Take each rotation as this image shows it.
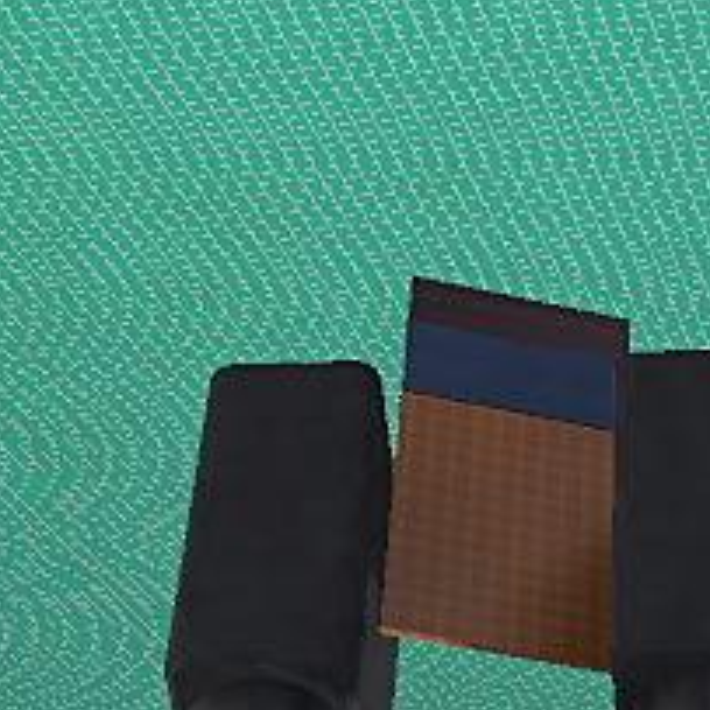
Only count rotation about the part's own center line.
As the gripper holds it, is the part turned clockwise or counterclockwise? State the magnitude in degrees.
Clockwise, 17.7 deg
